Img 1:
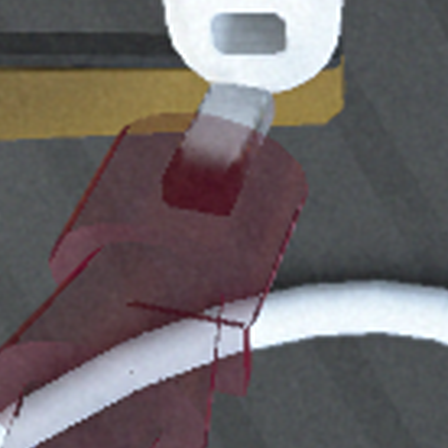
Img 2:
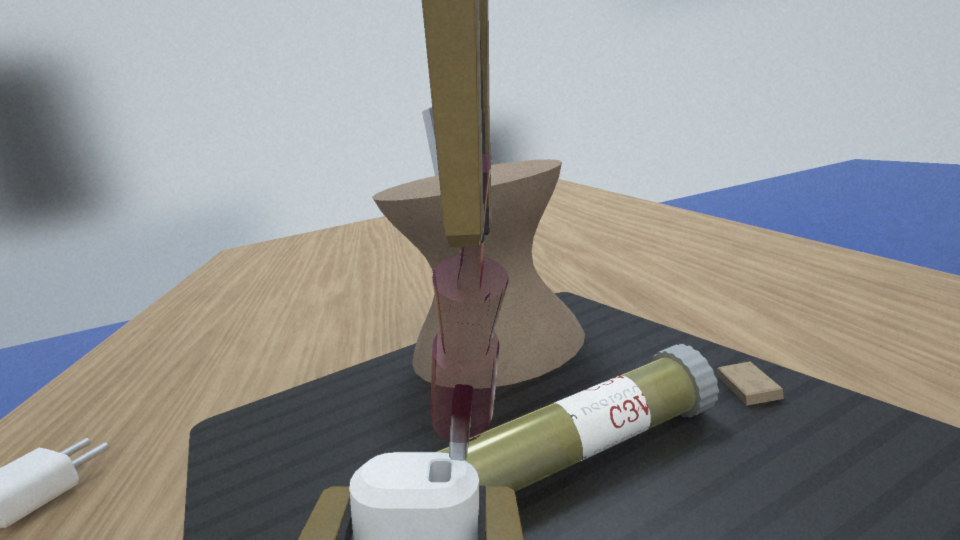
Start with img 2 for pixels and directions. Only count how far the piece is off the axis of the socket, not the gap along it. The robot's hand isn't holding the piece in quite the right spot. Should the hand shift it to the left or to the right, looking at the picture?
It should shift it to the left.
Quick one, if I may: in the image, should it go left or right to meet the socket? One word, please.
left
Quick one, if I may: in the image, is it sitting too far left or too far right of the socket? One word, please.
right
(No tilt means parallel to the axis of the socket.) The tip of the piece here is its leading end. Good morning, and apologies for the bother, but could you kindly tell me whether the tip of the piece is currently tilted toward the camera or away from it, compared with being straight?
Away
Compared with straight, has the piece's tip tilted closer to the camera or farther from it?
Farther from the camera.
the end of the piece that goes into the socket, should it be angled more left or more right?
right
